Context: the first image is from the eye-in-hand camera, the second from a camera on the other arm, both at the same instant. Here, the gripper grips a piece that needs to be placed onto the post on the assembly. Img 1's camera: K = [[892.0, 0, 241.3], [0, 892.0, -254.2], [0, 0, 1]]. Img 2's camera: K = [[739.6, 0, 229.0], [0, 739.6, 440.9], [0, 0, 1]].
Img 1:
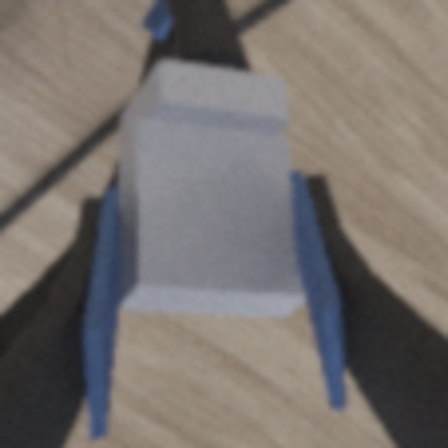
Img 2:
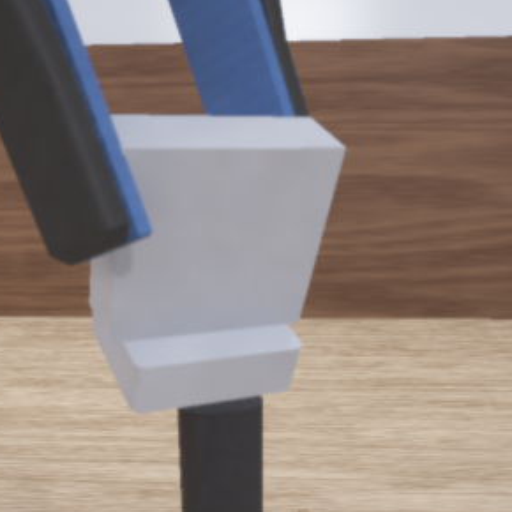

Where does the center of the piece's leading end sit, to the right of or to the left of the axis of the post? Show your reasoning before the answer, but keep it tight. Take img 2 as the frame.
Leading end at (189, 358), post at (220, 401)
Gap along the axis ≈ 7.8 mm
Pushed straight on, it lands at (191, 406)
Its miss has a component of 29.3 px left
Scale that way ≈ 6.33 px/mm
Offset = 29.3 / 6.33 = 4.6 mm
=> Left

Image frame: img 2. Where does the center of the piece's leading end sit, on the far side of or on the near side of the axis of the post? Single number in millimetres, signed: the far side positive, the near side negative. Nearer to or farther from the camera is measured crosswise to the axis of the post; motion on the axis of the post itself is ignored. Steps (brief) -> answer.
Img 2: leading end at (189, 358), post at (220, 401)
Img 1: leading end at (201, 98), post at (218, 73)
Let g be the gap along the axis, d the offset away from img 2's camera, and s the offset to the right in img 2
s ≈ -4.6 mm
In img 2 it looks 6.6 mm out along the axis: 0.94 g + 0.34 d + 0.01 s = 6.6
In img 1 it looks -4.4 mm across the axis (right is positive): 0.84 d + 0.54 s = -4.4
Solving: g = 7.9 mm, d = -2.3 mm
=> -2.3

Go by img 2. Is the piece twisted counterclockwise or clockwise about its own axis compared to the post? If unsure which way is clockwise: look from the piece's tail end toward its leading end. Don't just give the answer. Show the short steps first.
Across its leading end, its midline runs from (109, 368) to (262, 349)
Matched to the post, that would run from (106, 360) to (266, 356)
So it's rolled about 9° counterclockwise
=> Counterclockwise

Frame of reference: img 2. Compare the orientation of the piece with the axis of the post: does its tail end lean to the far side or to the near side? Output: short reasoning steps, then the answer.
If it were straight, the piece would be seen about 73° from end-on
It's seen about 54° from end-on
Its tail end leans 73 - 54 = 19° to the near side, so its leading end points to the far side
=> Near side

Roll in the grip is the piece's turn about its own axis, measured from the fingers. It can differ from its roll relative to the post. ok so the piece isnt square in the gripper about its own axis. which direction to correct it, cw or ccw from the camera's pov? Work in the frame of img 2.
ccw

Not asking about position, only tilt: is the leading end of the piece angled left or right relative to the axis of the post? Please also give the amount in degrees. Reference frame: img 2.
9° left

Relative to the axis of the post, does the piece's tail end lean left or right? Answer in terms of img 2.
Right

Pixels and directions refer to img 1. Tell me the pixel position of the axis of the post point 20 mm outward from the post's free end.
(241, 147)

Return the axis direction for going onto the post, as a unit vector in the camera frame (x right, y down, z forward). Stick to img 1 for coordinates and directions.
[-0.23, -0.32, 0.92]

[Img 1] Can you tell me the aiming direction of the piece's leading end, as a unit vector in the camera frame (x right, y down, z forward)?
[-0.10, -0.64, 0.76]

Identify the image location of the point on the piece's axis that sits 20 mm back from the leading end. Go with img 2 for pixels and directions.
(208, 239)

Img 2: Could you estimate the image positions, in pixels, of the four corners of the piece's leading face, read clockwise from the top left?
(89, 326), (235, 311), (292, 391), (132, 416)

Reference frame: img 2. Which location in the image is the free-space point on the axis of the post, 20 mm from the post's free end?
(217, 274)

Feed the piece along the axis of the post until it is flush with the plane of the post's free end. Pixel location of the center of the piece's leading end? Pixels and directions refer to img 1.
(194, 70)

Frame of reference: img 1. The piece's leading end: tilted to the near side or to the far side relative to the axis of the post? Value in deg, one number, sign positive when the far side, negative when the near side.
-19

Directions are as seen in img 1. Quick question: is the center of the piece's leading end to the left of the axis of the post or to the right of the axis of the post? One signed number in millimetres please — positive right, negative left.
-4.4

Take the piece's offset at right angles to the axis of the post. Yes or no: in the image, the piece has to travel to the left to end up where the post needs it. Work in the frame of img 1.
No

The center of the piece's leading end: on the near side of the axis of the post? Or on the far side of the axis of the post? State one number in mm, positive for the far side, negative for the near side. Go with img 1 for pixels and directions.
-2.6
